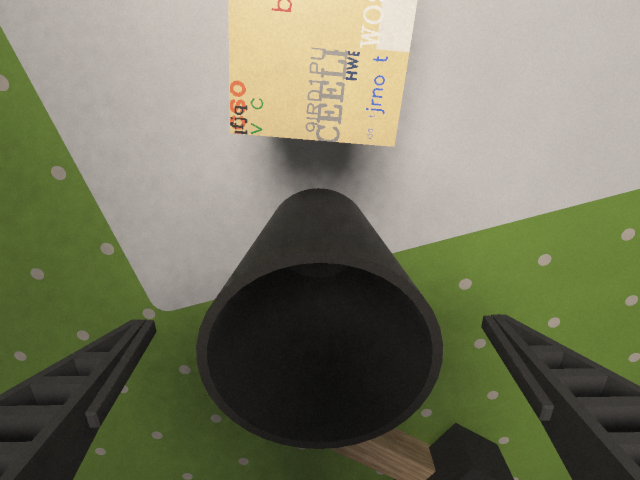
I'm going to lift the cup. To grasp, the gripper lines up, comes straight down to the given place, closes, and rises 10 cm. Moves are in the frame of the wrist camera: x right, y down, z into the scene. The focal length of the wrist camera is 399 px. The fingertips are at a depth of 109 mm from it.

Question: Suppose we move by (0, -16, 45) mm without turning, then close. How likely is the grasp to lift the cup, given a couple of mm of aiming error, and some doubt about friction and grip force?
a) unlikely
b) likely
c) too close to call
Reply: c

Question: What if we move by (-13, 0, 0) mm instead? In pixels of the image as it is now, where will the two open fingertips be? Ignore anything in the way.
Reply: (109, 325) and (435, 320)

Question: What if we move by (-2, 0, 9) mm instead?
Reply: (163, 318) and (463, 314)
